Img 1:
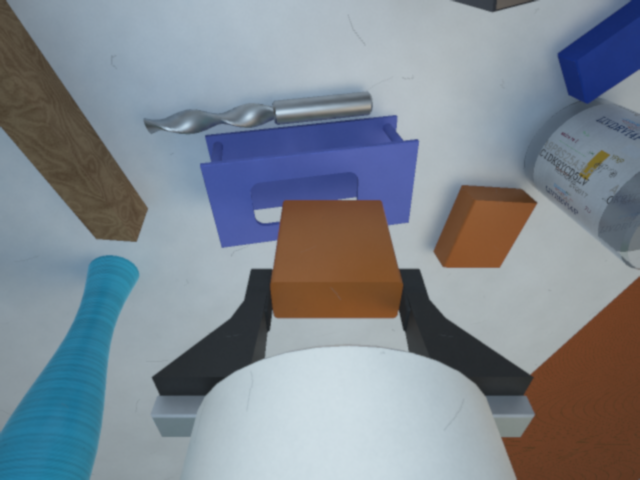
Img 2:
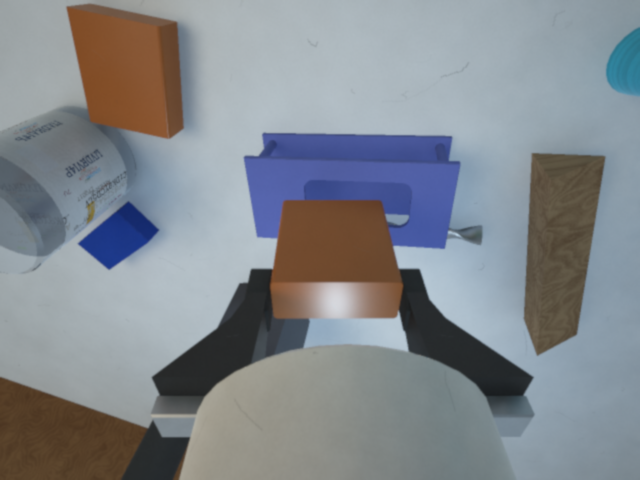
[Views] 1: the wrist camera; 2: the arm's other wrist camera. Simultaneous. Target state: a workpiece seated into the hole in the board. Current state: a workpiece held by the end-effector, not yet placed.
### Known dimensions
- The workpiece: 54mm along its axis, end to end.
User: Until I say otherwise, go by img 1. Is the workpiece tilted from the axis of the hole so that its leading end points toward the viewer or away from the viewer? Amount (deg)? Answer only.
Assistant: 3° away
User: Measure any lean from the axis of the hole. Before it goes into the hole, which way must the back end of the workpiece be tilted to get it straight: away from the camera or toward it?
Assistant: The back end must be tilted 3° away from the camera.
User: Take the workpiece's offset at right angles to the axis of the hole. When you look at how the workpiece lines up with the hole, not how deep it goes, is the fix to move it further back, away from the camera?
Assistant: No
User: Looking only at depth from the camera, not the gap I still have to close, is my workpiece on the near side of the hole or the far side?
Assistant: It's on the far side.
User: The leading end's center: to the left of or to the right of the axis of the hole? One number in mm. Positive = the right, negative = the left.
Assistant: 10
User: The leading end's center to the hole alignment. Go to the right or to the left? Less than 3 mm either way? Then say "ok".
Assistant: left
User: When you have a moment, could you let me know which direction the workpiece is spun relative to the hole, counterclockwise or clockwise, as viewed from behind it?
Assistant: Clockwise
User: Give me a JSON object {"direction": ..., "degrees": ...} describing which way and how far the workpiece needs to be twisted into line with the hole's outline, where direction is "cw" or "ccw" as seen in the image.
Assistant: {"direction": "ccw", "degrees": 3}
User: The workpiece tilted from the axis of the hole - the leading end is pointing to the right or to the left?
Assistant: right
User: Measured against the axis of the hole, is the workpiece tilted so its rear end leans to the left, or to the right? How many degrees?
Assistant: 9° left
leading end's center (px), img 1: (332, 216)
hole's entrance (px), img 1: (306, 199)
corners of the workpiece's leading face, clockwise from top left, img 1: (282, 199), (382, 199), (379, 232), (284, 232)
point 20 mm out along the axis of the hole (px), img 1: (312, 223)
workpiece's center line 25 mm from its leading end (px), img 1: (333, 249)
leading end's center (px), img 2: (332, 217)
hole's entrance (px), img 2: (356, 204)
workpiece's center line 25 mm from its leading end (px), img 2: (333, 250)
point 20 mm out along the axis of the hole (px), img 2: (352, 226)
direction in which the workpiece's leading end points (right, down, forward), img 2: [0.00, -0.60, 0.80]
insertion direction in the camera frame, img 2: [0.16, -0.58, 0.80]
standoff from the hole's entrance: 15 mm
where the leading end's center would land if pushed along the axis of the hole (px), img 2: (336, 201)
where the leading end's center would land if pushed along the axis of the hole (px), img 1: (326, 199)
